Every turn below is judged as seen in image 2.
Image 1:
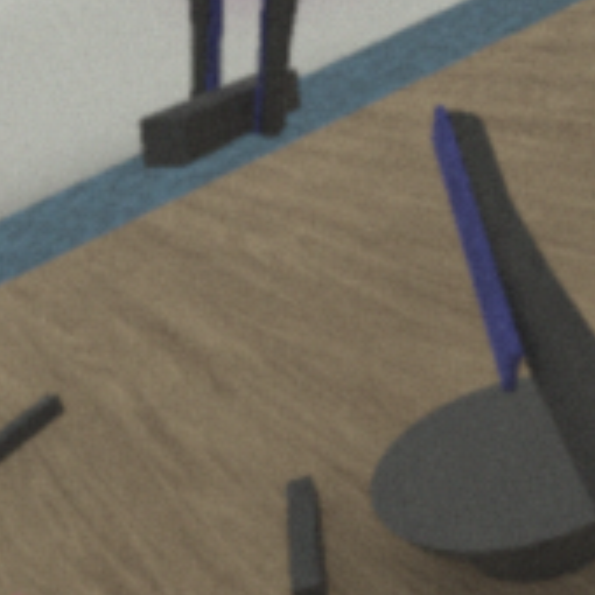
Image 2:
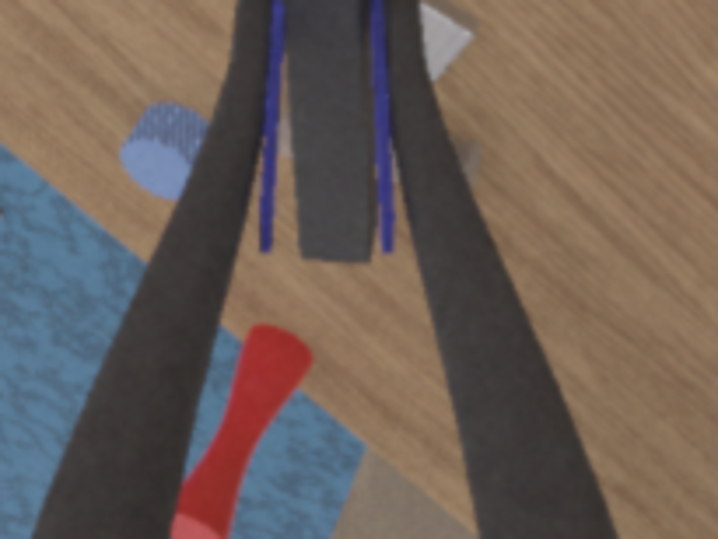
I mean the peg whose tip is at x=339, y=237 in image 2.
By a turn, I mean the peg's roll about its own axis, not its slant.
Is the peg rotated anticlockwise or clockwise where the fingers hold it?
Clockwise
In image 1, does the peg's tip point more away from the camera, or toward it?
Toward
